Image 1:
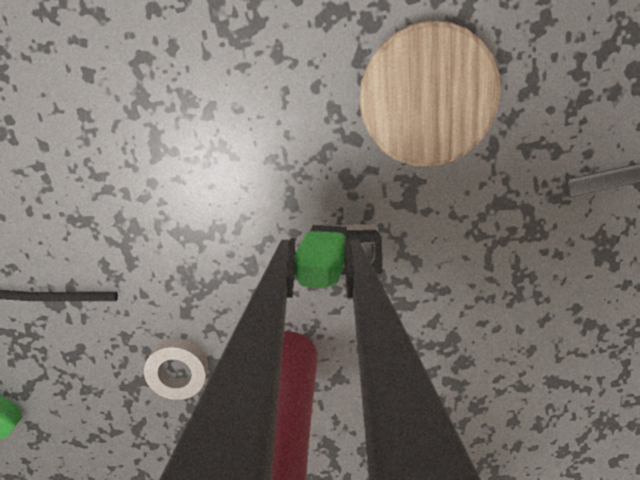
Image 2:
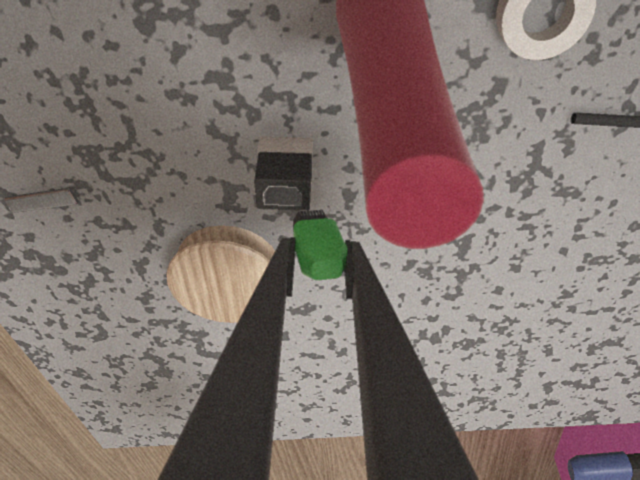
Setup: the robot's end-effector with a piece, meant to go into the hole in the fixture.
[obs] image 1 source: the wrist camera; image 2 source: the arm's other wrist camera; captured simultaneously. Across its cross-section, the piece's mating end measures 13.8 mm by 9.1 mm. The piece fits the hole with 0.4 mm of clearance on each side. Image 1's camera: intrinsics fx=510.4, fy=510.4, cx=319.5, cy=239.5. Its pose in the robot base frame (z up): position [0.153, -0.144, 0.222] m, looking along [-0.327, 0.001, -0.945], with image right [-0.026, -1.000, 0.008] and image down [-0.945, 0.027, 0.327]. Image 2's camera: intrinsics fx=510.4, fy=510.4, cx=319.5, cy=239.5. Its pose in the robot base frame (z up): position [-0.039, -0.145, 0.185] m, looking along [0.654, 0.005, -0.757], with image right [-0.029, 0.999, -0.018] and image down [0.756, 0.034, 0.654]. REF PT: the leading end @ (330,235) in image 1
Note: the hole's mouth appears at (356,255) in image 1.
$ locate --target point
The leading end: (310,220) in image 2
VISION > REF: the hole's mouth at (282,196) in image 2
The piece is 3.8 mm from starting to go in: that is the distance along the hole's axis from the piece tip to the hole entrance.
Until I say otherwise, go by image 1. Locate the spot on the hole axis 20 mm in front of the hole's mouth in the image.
(360,265)

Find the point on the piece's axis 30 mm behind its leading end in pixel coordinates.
(314,272)

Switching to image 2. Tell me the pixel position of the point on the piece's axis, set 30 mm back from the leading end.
(325,264)

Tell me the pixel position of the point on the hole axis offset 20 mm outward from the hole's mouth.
(278,235)

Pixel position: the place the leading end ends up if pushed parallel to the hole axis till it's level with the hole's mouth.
(310,213)

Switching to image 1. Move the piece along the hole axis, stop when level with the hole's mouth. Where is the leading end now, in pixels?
(329,234)

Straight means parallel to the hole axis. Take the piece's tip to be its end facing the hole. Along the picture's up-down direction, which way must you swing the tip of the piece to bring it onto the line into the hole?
Downward

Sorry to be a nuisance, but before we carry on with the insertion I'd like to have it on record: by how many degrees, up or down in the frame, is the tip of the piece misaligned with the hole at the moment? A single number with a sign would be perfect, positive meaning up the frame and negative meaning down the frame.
+17°

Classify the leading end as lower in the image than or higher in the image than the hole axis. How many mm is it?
Higher, 8.9 mm

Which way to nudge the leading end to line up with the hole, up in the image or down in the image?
Down

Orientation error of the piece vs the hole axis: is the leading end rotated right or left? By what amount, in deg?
Right, 11°

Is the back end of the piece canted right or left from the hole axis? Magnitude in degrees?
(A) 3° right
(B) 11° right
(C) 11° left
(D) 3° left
C

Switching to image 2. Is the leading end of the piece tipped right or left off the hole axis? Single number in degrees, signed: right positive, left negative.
-11

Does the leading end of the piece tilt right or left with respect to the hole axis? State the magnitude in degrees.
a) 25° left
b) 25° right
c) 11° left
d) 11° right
c
